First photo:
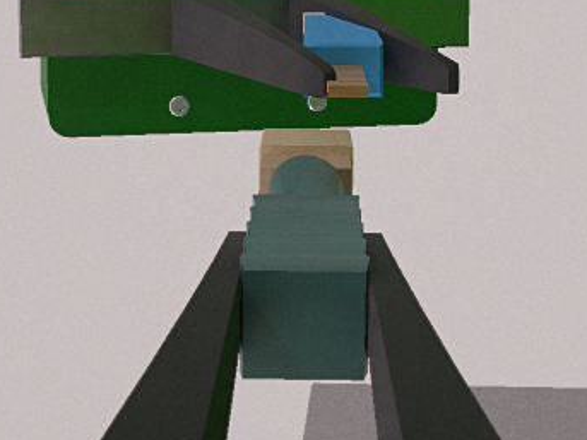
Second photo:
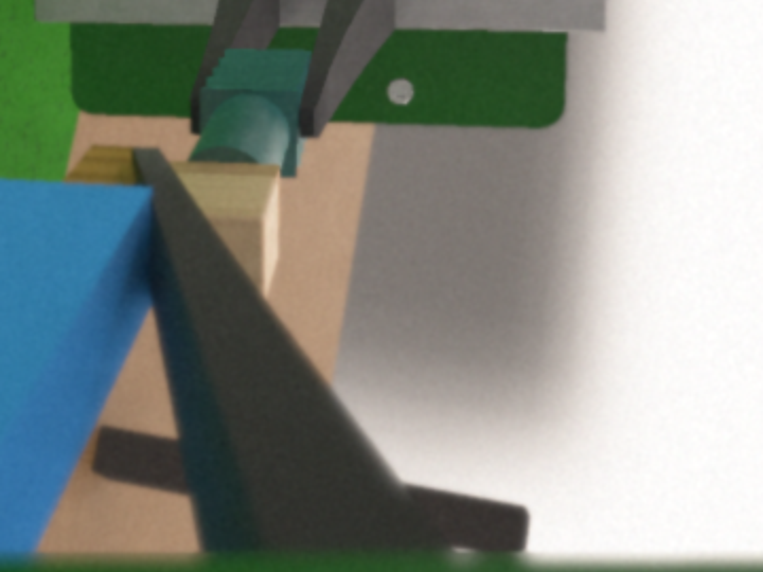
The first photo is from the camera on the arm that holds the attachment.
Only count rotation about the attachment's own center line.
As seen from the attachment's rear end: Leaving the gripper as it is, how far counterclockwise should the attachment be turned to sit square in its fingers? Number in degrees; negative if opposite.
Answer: 0
